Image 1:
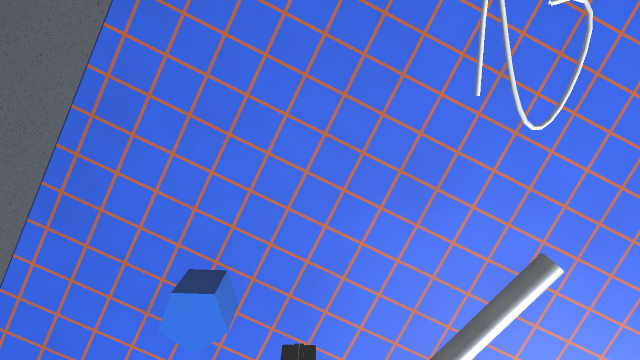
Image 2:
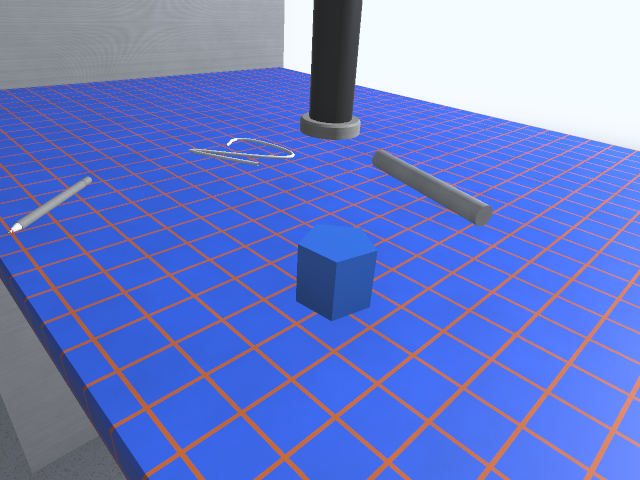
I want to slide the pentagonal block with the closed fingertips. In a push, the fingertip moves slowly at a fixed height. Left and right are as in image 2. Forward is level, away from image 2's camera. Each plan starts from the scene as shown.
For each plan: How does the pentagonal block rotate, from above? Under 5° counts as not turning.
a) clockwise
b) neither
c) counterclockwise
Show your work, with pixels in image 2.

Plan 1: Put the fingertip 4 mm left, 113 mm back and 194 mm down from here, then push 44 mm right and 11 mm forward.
Center of mass: [335, 270]
Path: [267, 293] to [334, 286]
The line of the push goes through the center of mass.
That leaves almost no lever to turn it.
Answer: b

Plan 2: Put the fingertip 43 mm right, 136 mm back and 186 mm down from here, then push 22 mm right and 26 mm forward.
Center of mass: [335, 270]
Path: [341, 309] to [372, 286]
Looking along the push, its line passes 24 mm right of the center of mass.
Pushing on the right turns it counterclockwise.
Answer: c

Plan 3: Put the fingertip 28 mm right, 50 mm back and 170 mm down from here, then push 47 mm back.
Center of mass: [335, 270]
Path: [318, 221] to [318, 252]
Looking along the push, its line passes 12 mm right of the center of mass.
Pushing on the right turns it counterclockwise.
Answer: c

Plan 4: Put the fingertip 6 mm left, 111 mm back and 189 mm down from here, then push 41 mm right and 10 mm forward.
Center of mass: [335, 270]
Path: [265, 286] to [327, 280]
Looking along the push, its line passes 2 mm left of the center of mass.
That leaves almost no lever to turn it.
Answer: b

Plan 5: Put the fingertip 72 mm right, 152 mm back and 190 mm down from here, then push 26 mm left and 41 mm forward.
Center of mass: [335, 270]
Path: [391, 334] to [344, 291]
The line of the push goes through the center of mass.
That leaves almost no lever to turn it.
Answer: b
